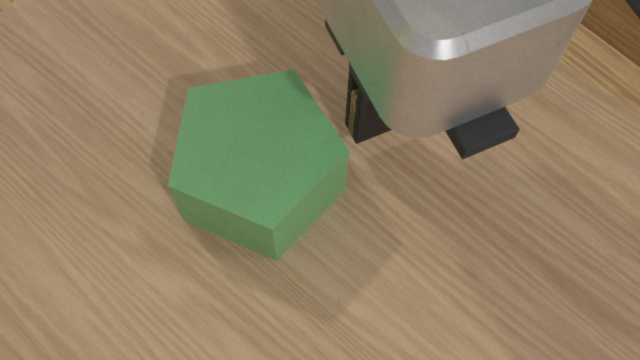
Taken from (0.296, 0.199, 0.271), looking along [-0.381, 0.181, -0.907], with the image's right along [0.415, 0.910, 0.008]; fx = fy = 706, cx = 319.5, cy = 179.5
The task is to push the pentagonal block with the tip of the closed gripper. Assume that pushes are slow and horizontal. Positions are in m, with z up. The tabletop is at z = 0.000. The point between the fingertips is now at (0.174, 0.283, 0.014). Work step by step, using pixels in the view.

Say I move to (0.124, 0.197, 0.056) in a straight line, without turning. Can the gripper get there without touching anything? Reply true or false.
Path of the gripper's tip: (375, 123) to (115, 41)
Height above the table: 0.014 m to 0.056 m
After 0.015 m, a finger hits the pentagonal block at (323, 132).
Answer: false
